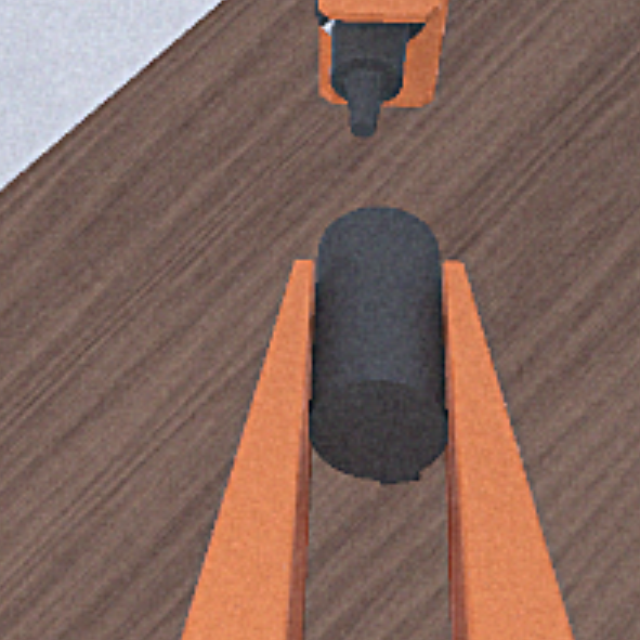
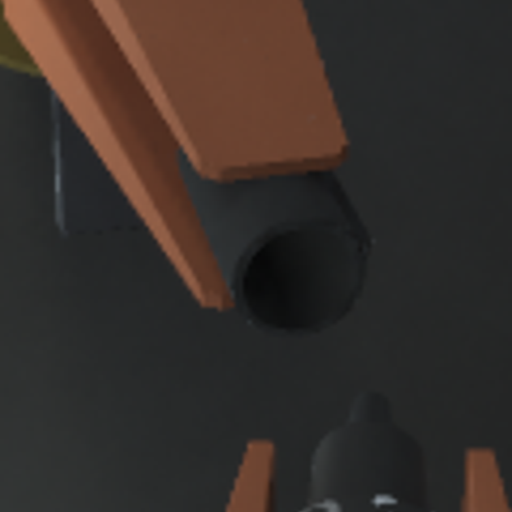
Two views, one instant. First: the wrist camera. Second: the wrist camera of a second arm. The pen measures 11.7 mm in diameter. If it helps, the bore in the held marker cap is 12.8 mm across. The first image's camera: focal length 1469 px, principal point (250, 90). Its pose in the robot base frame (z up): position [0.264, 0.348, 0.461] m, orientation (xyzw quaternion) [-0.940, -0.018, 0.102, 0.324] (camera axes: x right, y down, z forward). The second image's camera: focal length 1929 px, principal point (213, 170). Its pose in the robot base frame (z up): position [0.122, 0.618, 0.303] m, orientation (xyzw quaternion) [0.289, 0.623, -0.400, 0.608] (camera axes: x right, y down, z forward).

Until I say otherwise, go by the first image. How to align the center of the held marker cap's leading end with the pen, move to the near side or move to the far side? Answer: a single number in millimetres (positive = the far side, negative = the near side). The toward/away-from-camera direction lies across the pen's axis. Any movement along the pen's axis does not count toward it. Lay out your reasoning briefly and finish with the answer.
The first image: leading end at (378, 253), pen at (362, 130)
The second image: leading end at (300, 279), pen at (371, 405)
Let g be the gap along the axis, d the offset away from the first image's camera, and s the offset to the right in the first image
s ≈ 3.2 mm
In the first image it looks 15.2 mm out along the axis: 0.78 g + 0.62 d - 0.01 s = 15.2
In the second image it looks -8.0 mm across the axis (right is positive): 1.0 d + 0.04 s = -8.0
Solving: g = 26.0 mm, d = -8.1 mm
Answer: 8.1
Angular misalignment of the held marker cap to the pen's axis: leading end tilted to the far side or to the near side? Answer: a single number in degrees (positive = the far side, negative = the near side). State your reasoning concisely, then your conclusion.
If it were straight, the held marker cap would be seen about 56° from end-on
It's seen about 39° from end-on
Its back end leans 56 - 39 = 17° to the near side, so its leading end points to the far side
Answer: 17
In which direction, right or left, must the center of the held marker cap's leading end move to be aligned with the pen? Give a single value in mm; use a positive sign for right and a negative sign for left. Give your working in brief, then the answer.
Leading end at (378, 253), pen at (362, 130)
Gap along the axis ≈ 26.0 mm
Pushed straight on, it lands at (388, 94)
Its miss has a component of 23.1 px right
Scale that way ≈ 7.23 px/mm
Offset = 23.1 / 7.23 = 3.2 mm
Answer: -3.2
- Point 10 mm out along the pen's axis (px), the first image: (358, 187)
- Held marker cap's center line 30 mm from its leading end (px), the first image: (377, 429)
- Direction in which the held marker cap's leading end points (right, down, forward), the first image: [0.08, -0.54, 0.84]
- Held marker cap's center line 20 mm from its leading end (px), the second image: (257, 192)
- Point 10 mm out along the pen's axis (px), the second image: (372, 343)
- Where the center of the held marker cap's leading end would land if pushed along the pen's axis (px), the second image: (288, 431)
